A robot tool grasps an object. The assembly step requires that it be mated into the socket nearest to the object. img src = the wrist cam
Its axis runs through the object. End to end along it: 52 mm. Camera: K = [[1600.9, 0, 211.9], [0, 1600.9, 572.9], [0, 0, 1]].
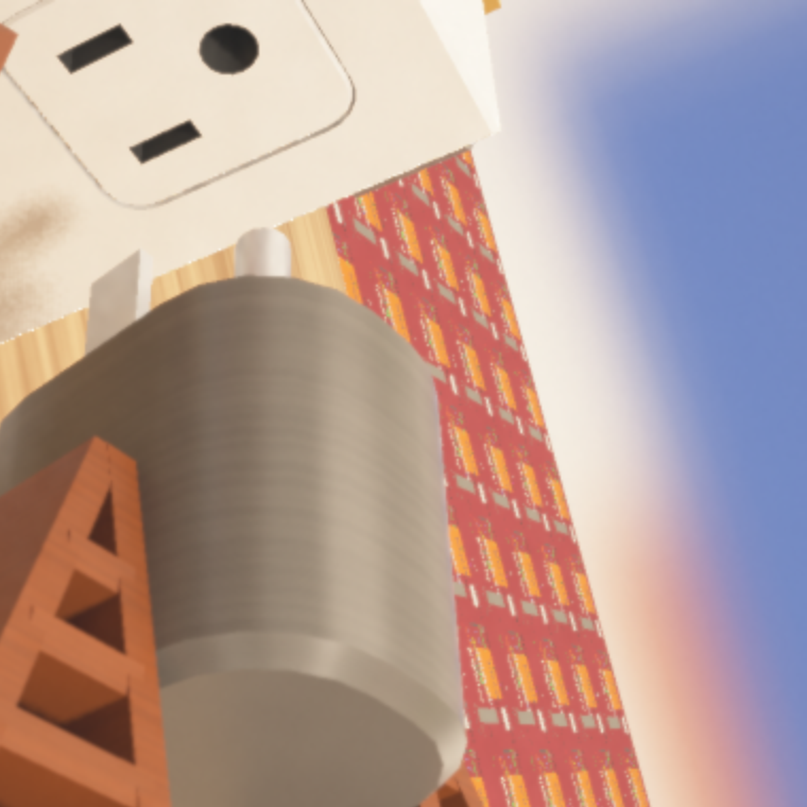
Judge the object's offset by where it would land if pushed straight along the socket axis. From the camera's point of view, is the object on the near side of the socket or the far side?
The far side.
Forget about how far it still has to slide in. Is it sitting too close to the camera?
No
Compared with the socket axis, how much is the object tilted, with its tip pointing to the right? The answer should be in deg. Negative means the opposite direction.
+1
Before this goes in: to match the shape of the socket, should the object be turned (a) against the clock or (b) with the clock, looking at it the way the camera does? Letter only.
b
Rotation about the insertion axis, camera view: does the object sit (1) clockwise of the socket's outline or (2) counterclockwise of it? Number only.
2
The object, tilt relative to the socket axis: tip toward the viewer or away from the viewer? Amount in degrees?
1° away
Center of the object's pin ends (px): (213, 278)
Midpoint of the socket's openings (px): (176, 75)
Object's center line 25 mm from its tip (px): (207, 497)
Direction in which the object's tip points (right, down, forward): [0.02, -0.80, 0.59]
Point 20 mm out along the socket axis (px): (170, 218)
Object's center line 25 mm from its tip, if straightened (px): (210, 500)
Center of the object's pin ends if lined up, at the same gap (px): (169, 253)
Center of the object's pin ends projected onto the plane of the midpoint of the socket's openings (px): (216, 100)
